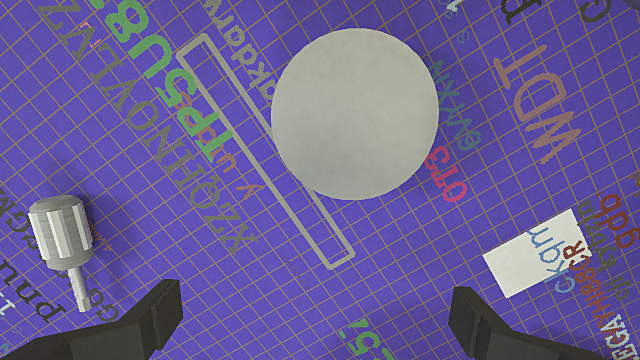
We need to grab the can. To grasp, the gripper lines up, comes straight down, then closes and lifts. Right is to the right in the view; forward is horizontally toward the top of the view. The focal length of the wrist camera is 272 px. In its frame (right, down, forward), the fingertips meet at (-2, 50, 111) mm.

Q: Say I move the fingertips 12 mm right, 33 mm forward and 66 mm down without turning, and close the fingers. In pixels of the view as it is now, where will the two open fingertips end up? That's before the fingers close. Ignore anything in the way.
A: (247, 180) and (426, 184)

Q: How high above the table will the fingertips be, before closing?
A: 15 mm

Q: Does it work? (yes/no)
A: no
